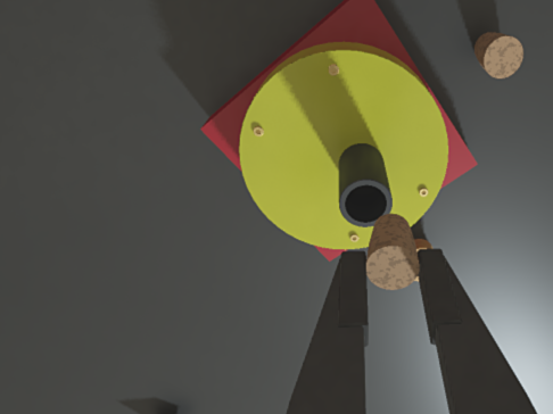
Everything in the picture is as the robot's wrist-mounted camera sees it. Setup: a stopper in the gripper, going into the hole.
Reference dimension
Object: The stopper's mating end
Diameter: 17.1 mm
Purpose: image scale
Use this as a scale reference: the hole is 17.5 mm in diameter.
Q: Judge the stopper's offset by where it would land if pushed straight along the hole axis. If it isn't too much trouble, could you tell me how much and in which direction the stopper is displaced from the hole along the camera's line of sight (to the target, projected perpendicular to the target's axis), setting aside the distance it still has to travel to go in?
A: 3.2 mm away from the camera
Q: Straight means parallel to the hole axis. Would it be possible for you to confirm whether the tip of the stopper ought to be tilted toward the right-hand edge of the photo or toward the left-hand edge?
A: It ought to be tilted toward the left-hand edge.
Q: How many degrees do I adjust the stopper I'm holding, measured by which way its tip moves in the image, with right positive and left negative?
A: -5°
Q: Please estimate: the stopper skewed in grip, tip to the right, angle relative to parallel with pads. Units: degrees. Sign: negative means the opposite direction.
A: +3
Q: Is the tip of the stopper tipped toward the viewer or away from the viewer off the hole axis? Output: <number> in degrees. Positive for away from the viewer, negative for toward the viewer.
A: +1
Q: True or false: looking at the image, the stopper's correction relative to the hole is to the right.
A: False
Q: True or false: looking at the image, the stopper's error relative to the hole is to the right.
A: True
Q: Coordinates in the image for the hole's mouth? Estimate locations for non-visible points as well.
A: (365, 204)
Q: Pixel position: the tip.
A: (391, 229)
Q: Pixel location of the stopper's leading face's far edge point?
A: (393, 244)
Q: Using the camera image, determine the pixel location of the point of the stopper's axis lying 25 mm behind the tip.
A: (392, 266)
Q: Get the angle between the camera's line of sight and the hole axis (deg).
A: 28 degrees
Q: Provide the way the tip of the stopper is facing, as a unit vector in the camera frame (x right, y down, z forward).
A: [0.04, -0.57, 0.82]
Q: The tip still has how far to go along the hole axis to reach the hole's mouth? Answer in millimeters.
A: 17.8 mm
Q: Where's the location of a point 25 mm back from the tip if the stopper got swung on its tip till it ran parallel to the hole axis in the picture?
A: (398, 267)
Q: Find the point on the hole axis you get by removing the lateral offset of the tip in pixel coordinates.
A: (368, 225)
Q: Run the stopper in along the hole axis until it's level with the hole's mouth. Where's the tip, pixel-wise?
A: (387, 207)
